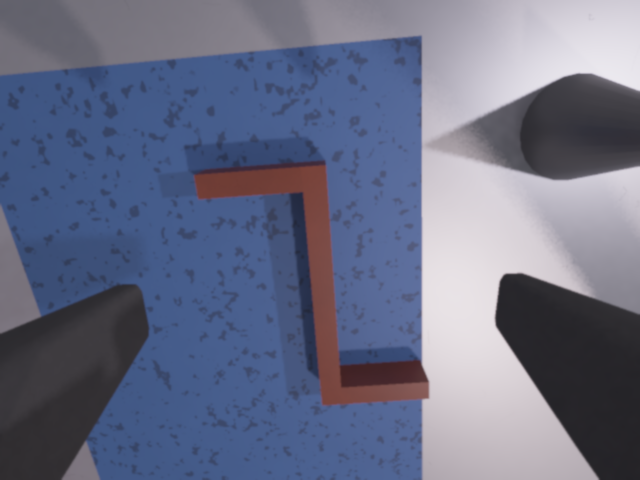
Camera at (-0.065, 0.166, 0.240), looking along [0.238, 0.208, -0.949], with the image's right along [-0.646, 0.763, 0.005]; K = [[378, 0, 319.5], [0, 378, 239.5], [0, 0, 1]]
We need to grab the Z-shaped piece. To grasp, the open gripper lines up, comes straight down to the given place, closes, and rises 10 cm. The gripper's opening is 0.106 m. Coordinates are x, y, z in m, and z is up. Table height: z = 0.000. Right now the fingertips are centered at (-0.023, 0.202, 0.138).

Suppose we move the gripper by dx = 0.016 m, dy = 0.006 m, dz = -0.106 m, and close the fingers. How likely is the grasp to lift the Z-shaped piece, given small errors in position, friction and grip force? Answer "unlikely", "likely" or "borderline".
unlikely

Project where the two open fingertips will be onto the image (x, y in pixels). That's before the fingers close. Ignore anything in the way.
(219, 244) and (401, 239)

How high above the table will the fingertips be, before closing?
0.032 m
